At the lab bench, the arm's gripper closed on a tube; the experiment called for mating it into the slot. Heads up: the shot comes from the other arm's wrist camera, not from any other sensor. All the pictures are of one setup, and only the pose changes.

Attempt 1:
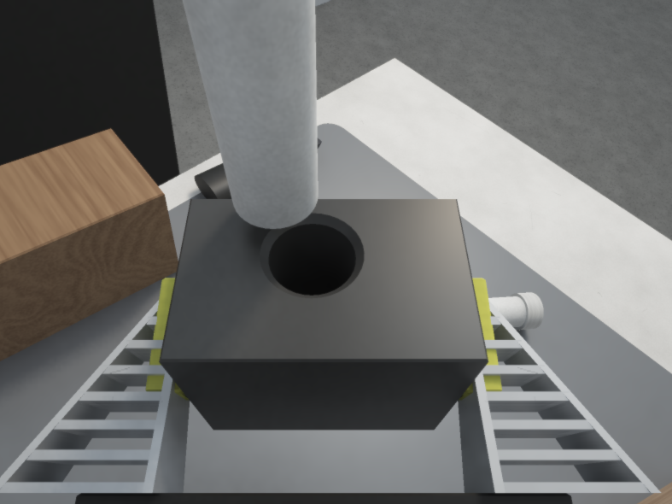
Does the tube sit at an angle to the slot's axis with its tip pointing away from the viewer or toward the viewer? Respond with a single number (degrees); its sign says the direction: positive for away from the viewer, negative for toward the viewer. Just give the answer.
0
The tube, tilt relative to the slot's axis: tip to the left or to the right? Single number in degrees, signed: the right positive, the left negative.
0
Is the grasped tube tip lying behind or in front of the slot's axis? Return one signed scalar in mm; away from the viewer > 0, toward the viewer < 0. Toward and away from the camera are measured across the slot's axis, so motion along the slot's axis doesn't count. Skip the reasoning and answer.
10.4
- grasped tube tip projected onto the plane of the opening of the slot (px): (277, 214)
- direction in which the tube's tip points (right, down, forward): [0.00, 0.50, 0.86]

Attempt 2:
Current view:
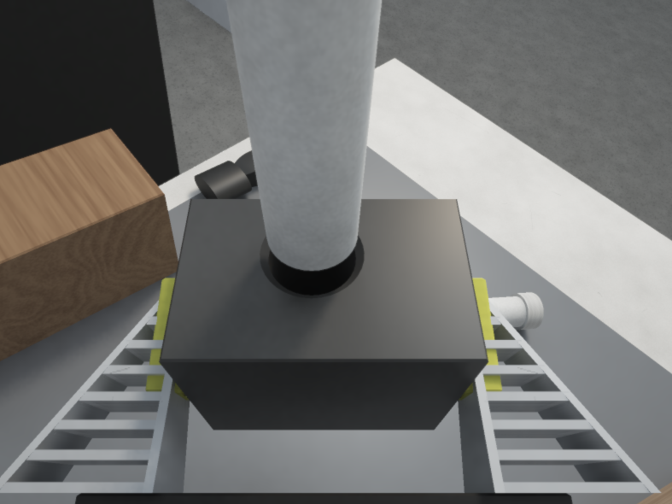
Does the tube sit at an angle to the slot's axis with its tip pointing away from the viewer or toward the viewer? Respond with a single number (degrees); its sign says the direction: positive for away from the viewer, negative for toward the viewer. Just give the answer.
0
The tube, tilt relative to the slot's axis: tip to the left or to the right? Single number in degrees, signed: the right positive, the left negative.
0
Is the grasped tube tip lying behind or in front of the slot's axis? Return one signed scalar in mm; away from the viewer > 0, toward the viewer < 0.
0.2
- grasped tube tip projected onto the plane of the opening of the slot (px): (312, 252)
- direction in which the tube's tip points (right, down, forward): [0.00, 0.50, 0.86]

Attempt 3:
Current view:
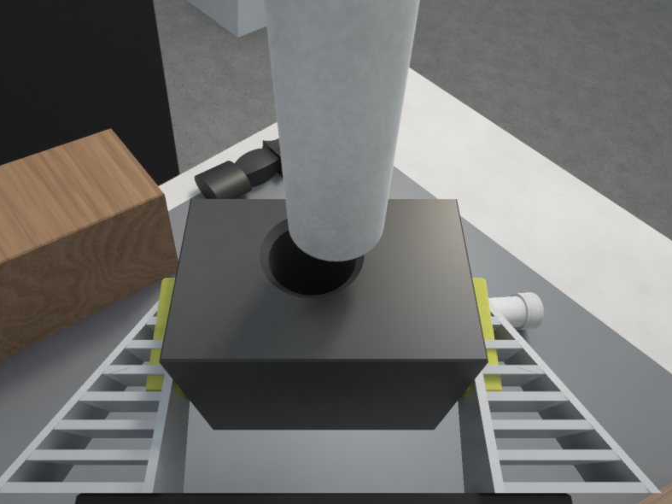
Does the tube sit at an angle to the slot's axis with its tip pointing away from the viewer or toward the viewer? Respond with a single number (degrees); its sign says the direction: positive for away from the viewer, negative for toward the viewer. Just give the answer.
-1
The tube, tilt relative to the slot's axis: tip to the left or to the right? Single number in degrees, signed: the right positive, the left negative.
0
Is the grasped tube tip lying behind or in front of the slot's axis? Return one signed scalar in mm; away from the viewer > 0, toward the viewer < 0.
-0.7
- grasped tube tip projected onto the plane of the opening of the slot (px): (334, 256)
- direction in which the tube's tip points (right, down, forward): [0.01, 0.52, 0.85]

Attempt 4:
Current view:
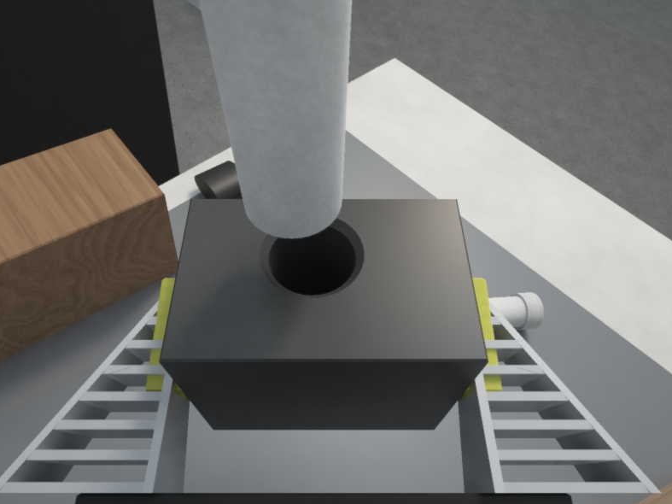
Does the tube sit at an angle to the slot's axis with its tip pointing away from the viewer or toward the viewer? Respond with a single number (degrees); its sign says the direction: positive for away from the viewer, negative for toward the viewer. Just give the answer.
0
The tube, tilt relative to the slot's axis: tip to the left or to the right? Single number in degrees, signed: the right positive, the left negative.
0
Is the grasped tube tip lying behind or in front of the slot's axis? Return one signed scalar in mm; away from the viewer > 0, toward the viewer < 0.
1.5
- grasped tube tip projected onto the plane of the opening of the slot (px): (297, 247)
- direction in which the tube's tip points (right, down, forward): [0.00, 0.50, 0.86]

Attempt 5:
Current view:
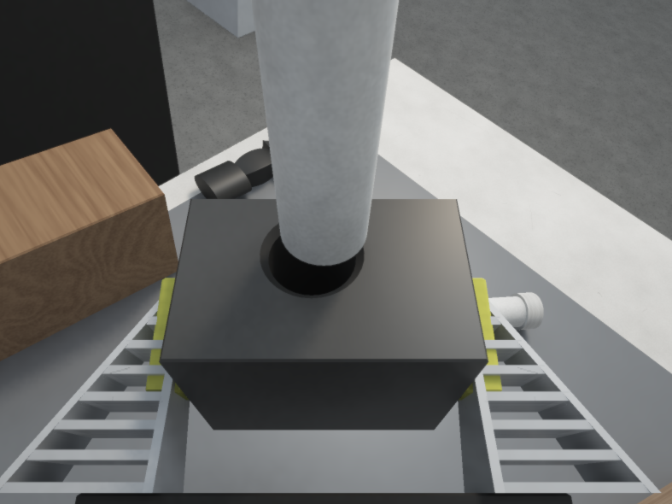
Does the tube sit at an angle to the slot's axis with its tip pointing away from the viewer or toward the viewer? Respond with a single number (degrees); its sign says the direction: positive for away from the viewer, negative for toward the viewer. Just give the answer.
0
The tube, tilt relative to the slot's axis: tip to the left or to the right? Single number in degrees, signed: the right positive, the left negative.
0
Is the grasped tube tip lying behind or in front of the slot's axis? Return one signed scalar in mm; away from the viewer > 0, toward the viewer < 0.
3.1
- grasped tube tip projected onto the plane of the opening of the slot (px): (323, 240)
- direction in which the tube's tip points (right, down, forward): [0.00, 0.50, 0.87]

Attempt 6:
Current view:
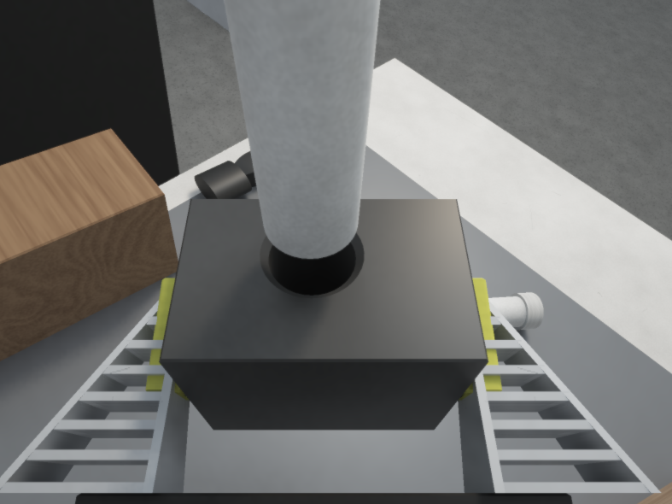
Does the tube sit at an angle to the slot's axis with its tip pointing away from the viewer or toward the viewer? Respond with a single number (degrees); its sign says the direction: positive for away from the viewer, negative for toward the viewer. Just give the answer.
0
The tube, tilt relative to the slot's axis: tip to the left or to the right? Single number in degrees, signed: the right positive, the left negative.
0
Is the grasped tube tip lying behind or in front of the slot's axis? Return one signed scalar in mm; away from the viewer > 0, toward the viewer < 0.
0.0
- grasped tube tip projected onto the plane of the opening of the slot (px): (312, 253)
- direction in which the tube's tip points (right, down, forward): [0.00, 0.50, 0.86]

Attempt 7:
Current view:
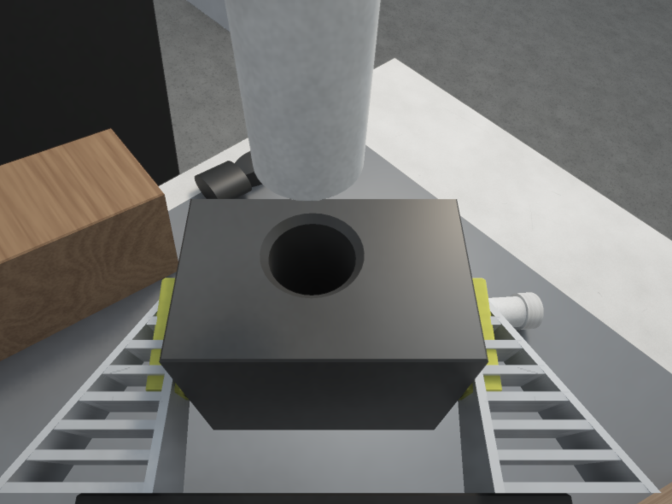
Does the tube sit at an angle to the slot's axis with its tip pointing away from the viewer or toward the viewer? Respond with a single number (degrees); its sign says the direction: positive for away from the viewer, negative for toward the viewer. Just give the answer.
0
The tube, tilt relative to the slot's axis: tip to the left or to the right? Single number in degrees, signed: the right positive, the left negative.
0
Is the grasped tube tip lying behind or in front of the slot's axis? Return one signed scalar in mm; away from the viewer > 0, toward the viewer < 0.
0.2
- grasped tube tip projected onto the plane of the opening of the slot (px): (311, 252)
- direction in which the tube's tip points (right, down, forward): [0.00, 0.51, 0.86]
